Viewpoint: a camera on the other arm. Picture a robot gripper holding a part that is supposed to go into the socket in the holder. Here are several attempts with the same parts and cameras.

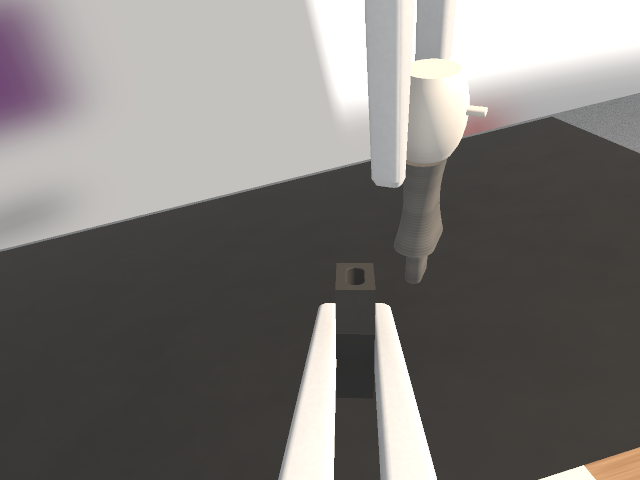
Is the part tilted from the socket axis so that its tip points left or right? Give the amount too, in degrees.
1° left
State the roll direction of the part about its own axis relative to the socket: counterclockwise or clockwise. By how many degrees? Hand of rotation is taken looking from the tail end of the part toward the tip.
21° clockwise
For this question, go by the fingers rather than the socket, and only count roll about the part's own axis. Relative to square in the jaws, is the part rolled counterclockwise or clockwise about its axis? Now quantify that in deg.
5° counterclockwise
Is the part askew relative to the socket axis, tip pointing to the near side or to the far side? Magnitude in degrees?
9° to the far side
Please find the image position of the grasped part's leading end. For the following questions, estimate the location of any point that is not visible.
(415, 273)
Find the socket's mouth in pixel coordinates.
(355, 275)
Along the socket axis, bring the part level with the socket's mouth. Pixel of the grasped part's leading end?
(415, 276)
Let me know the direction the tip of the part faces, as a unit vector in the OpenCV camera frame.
[0.03, 0.84, 0.54]

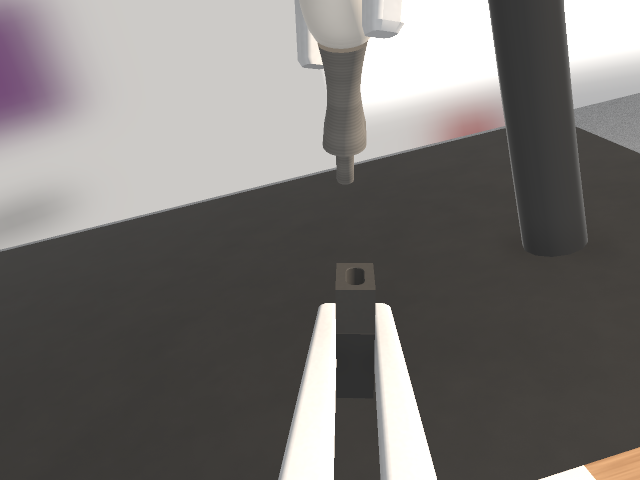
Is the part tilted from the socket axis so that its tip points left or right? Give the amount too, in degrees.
1° right
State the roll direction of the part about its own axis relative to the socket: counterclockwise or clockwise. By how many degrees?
1° clockwise
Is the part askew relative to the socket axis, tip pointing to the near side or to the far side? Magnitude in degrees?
20° to the far side
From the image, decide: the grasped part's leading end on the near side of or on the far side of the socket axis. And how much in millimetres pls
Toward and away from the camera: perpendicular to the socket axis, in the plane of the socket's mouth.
0 mm
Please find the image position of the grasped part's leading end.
(345, 173)
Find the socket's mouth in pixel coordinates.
(355, 275)
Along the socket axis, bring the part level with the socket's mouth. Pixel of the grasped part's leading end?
(345, 276)
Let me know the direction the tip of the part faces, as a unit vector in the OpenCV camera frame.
[0.05, 0.73, 0.68]

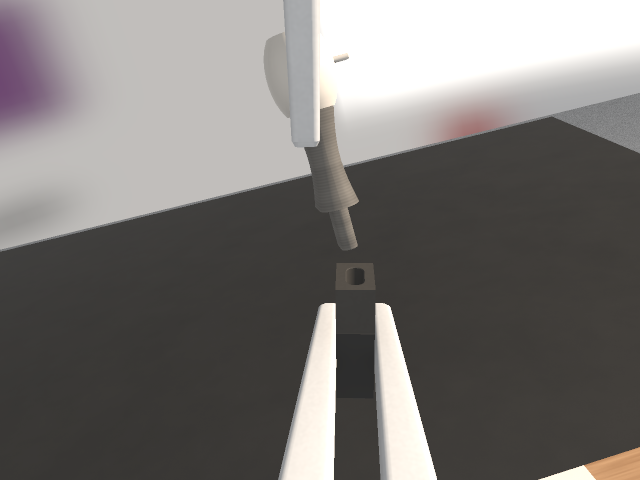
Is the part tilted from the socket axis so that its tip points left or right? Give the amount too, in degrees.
15° right
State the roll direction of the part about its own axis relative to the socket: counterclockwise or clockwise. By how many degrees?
13° counterclockwise
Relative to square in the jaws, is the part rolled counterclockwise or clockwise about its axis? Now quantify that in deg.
8° counterclockwise
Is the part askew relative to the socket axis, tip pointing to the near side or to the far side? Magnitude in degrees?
9° to the near side
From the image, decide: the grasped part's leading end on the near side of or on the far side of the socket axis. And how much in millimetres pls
0 mm
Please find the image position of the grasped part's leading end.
(347, 245)
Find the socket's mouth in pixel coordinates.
(355, 275)
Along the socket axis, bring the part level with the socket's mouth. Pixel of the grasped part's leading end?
(347, 276)
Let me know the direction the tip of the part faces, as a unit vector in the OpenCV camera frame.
[0.27, 0.94, 0.23]

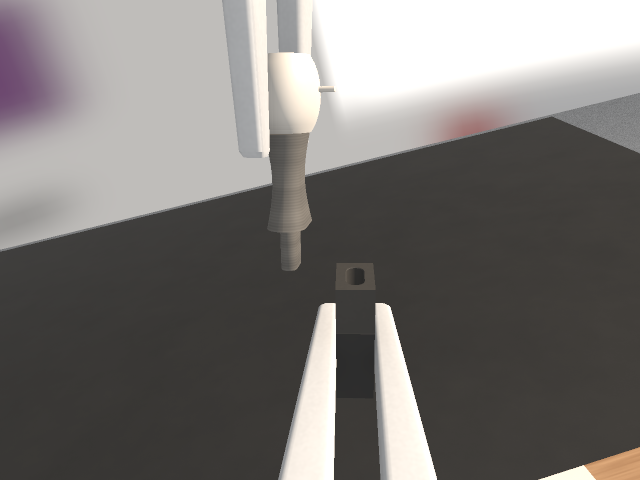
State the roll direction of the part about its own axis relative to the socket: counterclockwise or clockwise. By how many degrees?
6° clockwise
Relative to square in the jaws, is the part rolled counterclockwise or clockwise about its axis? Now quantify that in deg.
11° counterclockwise
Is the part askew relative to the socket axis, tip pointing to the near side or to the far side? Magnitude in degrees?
9° to the near side
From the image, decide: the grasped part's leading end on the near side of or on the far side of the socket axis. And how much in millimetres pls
1 mm to the far side
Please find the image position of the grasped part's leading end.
(291, 265)
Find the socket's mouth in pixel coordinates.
(355, 275)
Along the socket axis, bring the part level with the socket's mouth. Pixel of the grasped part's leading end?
(291, 274)
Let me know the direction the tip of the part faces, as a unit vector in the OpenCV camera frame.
[0.02, 0.97, 0.25]

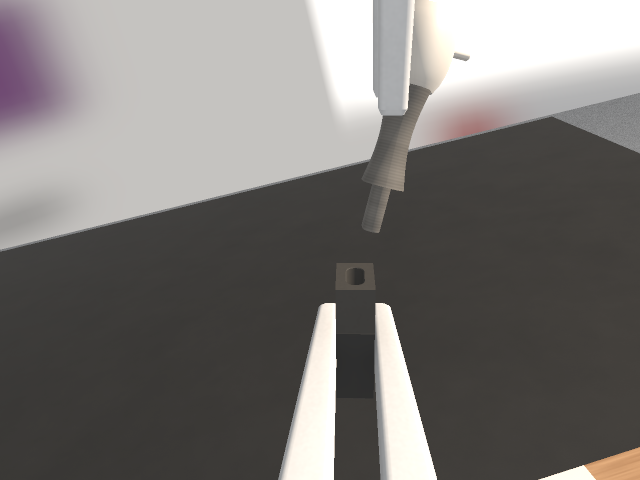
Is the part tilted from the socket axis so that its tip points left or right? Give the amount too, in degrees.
14° left
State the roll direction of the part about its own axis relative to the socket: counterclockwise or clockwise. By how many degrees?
0°
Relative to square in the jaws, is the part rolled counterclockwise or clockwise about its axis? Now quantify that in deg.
2° clockwise
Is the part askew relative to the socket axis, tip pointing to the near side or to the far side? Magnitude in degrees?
15° to the near side
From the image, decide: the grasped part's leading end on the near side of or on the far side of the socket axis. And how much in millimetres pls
2 mm to the near side
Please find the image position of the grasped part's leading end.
(370, 229)
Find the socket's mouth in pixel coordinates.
(355, 275)
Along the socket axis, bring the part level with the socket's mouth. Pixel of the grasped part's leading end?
(369, 281)
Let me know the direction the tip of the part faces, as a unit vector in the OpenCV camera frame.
[-0.24, 0.96, 0.17]

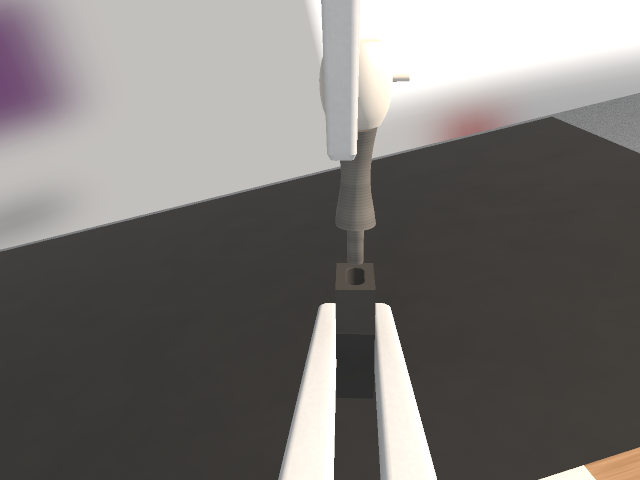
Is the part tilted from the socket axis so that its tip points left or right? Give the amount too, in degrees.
0°
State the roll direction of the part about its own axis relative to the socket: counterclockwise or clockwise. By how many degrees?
0°
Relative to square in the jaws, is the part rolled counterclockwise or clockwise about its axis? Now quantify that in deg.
0°
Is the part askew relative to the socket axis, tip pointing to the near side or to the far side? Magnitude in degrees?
0°
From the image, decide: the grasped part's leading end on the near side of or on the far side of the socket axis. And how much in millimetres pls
0 mm
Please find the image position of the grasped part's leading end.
(355, 257)
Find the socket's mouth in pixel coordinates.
(355, 275)
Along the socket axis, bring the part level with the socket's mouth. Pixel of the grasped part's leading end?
(355, 275)
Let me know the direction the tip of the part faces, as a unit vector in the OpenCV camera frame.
[0.02, 0.92, 0.40]
